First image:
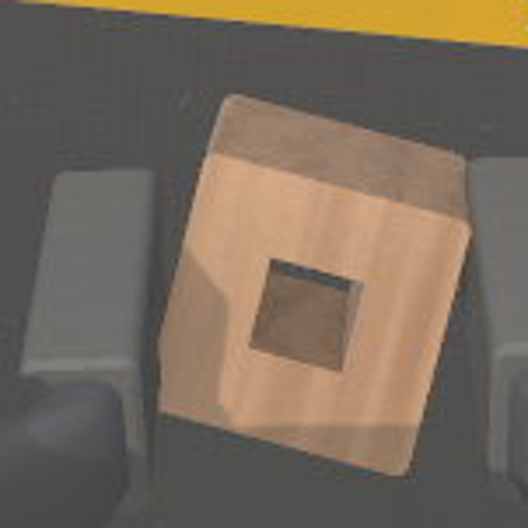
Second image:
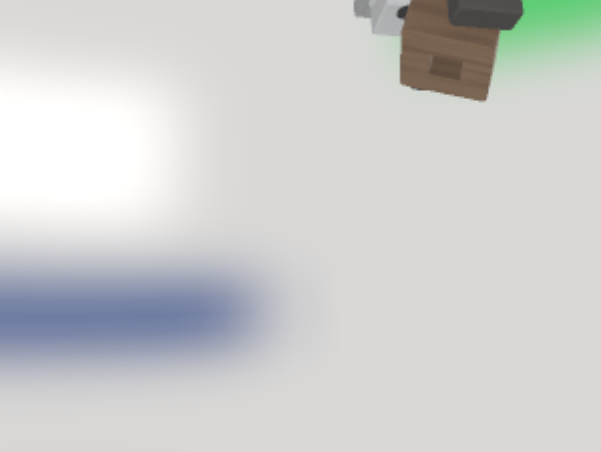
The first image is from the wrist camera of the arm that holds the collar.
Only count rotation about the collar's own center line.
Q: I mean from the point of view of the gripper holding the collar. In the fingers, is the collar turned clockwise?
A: yes
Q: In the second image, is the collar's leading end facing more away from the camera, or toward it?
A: toward
